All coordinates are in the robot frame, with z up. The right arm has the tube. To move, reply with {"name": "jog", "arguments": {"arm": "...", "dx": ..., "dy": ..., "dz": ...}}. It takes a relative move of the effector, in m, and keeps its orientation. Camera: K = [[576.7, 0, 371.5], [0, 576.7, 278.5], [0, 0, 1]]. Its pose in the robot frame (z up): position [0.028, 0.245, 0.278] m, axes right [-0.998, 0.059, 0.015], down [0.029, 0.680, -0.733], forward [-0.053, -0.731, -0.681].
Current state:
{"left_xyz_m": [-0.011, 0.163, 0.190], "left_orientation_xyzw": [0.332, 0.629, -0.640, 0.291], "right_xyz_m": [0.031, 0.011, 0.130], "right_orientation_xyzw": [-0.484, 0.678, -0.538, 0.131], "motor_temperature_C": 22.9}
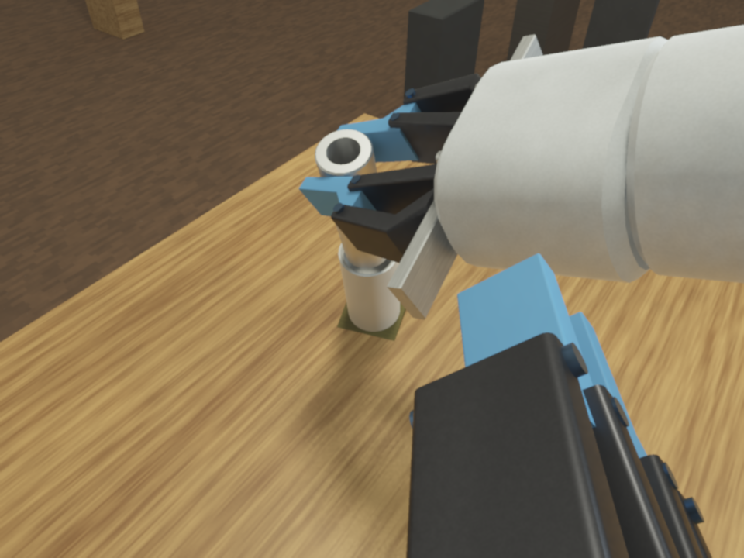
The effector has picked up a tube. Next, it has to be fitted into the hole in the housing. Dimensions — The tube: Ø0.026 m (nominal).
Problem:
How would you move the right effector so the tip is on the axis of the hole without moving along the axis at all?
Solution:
{"name": "jog", "arguments": {"arm": "right", "dx": 0.000, "dy": 0.000, "dz": 0.000}}
